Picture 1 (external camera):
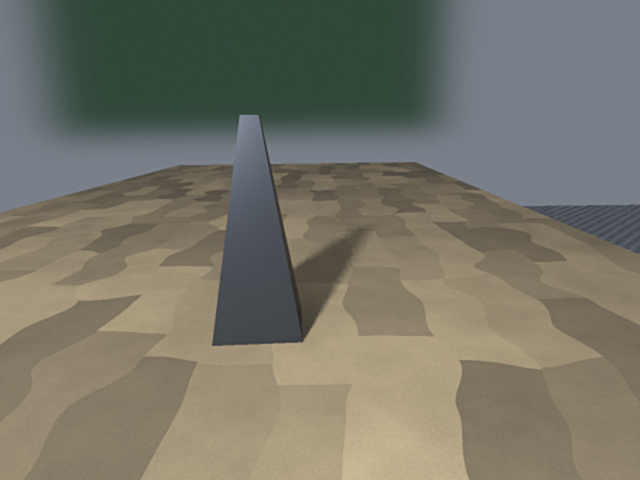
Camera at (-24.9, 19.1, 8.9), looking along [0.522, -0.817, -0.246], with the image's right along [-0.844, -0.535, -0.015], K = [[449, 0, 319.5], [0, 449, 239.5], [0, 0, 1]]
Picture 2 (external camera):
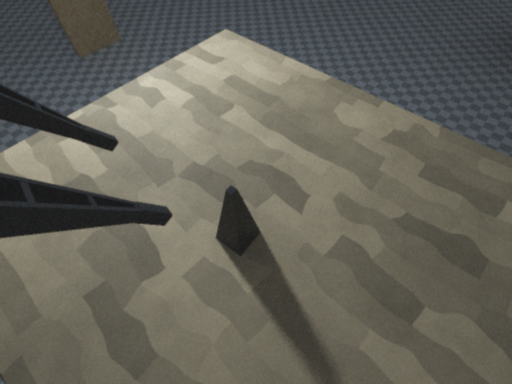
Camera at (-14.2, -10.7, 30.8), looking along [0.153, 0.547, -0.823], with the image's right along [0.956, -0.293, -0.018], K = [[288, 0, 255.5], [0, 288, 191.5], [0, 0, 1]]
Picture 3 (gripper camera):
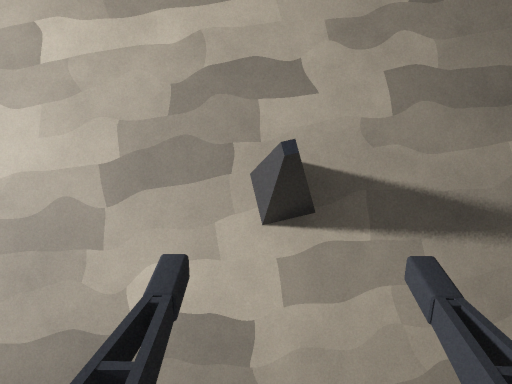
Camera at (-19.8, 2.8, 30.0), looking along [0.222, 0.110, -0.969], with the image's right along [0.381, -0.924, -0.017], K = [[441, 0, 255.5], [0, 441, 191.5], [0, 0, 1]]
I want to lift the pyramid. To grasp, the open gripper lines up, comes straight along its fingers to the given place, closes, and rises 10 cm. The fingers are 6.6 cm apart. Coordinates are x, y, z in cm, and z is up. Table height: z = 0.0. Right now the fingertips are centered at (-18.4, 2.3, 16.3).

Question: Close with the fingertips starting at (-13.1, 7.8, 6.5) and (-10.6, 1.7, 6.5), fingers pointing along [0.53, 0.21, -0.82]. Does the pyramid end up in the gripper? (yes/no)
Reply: yes
